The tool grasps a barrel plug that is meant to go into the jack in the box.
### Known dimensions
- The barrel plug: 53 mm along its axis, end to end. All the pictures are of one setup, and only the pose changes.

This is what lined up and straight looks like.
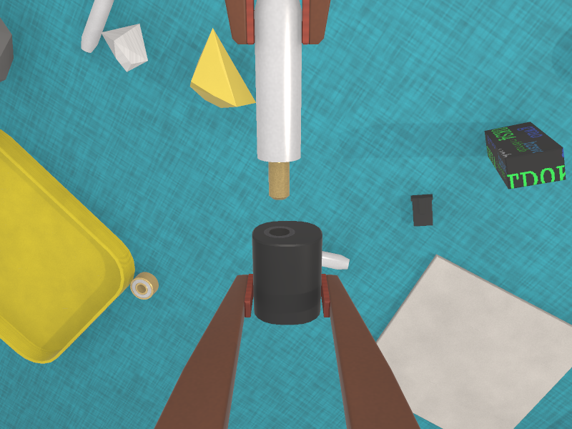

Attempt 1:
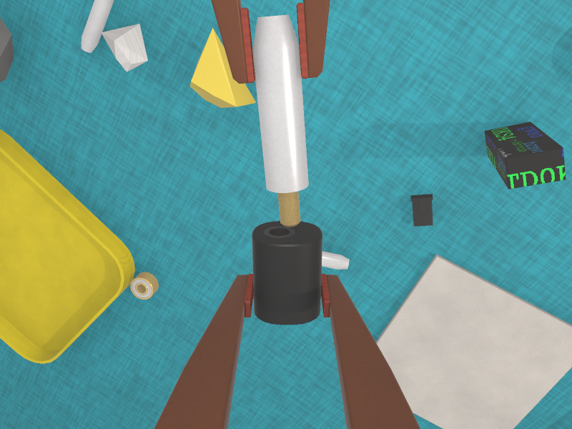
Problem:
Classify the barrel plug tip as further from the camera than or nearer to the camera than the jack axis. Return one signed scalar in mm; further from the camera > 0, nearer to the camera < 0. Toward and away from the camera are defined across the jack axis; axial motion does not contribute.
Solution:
1

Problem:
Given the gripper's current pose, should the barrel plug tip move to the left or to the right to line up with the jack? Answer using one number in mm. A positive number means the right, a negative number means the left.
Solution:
-3

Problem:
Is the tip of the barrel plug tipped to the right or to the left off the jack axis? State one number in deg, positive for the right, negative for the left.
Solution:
5

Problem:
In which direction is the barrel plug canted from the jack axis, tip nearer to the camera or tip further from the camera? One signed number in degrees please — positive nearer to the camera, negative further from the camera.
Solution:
-2
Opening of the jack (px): [279, 232]
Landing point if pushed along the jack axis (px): [290, 231]
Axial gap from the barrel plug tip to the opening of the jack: 2 mm

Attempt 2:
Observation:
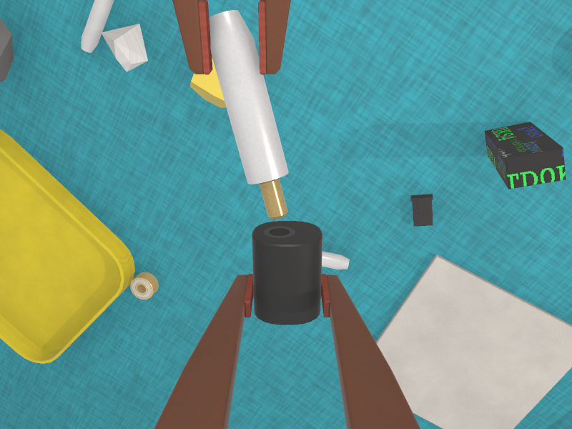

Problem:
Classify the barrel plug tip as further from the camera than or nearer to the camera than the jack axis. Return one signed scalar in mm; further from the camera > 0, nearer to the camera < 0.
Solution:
0

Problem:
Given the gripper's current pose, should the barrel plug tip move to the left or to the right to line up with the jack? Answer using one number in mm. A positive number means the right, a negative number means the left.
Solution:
0

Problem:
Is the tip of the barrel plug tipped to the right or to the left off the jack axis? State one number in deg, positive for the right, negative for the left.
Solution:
14

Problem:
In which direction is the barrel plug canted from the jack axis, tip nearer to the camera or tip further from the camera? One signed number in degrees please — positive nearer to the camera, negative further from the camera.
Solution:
7
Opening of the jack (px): [279, 232]
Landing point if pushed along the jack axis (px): [278, 232]
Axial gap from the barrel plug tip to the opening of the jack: 4 mm

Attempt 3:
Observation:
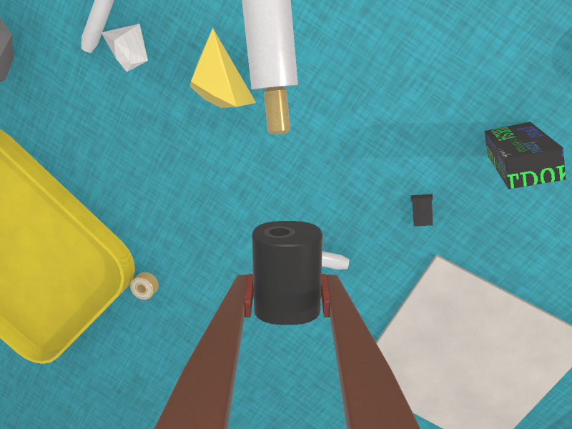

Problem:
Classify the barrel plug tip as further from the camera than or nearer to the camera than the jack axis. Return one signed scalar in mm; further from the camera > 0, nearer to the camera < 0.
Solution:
-4

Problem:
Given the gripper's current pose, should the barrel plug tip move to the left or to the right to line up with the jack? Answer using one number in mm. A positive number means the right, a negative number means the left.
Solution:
0

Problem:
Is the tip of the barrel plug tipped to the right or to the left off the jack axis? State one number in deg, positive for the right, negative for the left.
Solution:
5

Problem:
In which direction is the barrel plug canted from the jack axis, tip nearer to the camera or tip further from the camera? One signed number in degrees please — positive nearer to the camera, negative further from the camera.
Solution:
7
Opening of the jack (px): [279, 232]
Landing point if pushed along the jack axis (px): [279, 238]
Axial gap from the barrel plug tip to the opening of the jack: 28 mm
